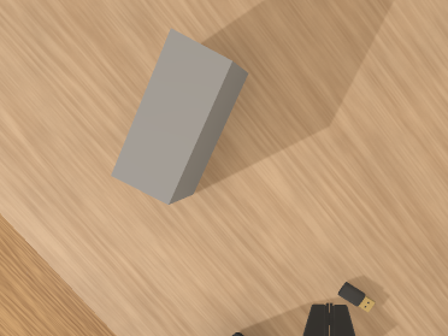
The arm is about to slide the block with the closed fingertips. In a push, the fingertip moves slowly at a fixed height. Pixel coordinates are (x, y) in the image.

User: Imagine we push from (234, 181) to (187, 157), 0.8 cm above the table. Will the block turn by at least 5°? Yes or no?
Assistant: Yes
